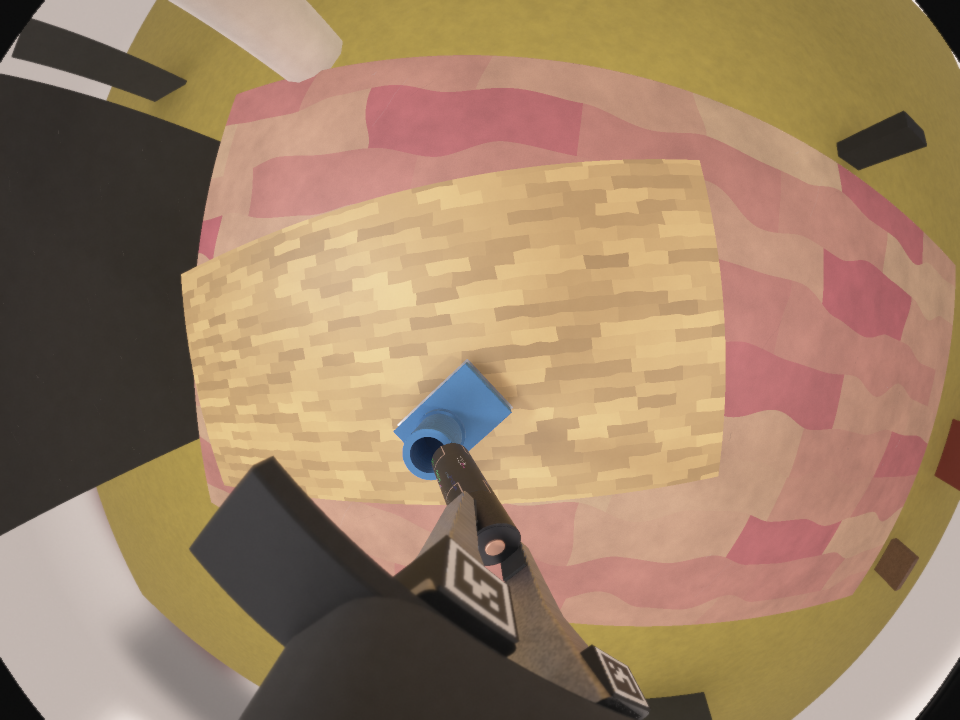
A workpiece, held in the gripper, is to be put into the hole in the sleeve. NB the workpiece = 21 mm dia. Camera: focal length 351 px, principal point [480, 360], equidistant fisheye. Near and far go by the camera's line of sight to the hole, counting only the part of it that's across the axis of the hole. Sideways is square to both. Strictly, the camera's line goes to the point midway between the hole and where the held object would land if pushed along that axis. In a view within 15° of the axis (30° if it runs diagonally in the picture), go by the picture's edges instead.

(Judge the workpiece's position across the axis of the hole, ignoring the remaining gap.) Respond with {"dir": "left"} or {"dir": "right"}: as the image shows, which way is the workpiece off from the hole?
{"dir": "right"}
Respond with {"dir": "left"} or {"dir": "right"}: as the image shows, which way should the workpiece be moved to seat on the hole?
{"dir": "left"}
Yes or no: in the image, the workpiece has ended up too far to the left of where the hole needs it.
No
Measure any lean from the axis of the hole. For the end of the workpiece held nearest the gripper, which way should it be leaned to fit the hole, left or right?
left
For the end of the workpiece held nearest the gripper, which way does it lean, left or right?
right
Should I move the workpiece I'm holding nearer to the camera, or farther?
I should move it farther.
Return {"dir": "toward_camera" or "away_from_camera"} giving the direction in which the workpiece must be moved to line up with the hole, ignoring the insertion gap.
{"dir": "away_from_camera"}
